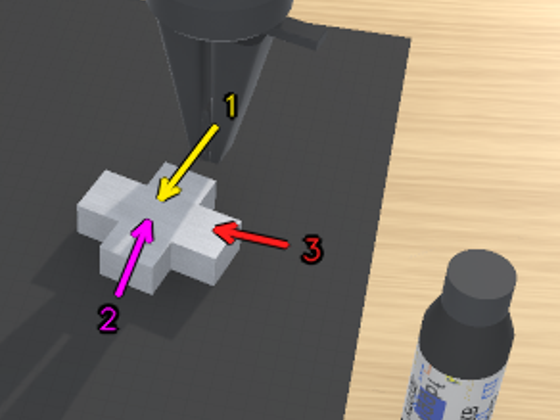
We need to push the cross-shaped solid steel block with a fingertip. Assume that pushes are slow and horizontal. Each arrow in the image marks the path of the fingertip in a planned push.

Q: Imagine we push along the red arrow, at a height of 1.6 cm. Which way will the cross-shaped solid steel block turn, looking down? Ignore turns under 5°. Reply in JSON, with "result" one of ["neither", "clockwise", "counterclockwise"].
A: {"result": "neither"}
